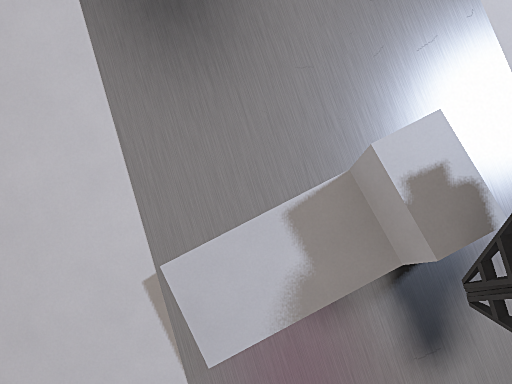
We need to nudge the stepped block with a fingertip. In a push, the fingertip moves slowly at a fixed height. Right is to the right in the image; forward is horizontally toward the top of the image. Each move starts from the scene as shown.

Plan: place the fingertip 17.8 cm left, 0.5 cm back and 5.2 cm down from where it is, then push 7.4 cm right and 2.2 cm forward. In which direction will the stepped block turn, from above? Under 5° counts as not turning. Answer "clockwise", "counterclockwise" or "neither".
neither

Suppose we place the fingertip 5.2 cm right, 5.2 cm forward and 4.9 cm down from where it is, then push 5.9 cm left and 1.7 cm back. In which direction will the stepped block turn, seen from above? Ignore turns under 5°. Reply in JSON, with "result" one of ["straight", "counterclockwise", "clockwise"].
{"result": "straight"}

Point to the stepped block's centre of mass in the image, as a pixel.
(356, 226)
